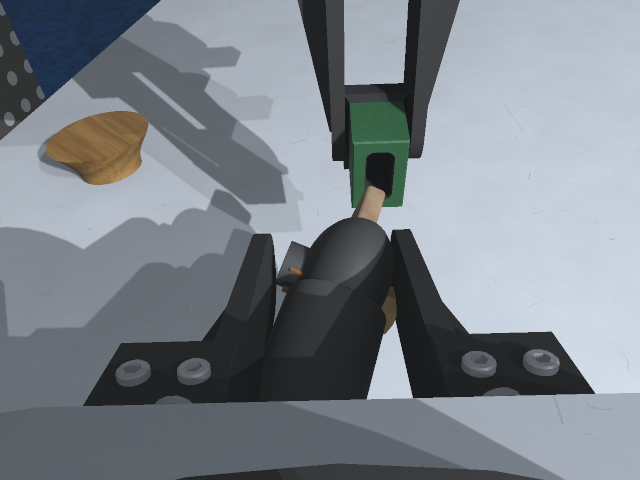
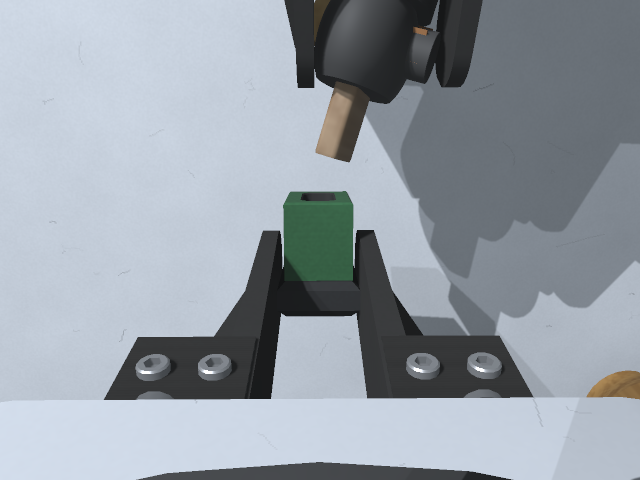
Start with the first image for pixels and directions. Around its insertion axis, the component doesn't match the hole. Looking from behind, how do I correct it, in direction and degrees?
Counter-clockwise by 17°
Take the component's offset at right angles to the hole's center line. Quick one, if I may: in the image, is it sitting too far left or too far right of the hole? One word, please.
left
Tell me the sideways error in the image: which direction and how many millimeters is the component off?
Left, 3.5 mm
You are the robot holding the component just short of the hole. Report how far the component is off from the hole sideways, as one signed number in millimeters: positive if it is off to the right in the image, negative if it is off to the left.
-3.5 mm
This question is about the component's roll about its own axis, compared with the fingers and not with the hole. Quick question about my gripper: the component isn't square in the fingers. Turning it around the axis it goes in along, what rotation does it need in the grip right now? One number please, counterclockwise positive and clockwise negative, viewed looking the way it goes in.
17°
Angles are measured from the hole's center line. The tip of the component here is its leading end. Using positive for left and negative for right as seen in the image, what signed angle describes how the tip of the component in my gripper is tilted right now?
-17°
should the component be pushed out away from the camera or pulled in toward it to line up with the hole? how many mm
pulled in toward the camera, 1.2 mm
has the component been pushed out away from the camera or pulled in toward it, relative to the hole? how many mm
pushed out away from the camera, 1.2 mm
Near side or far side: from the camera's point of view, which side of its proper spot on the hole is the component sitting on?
Far side
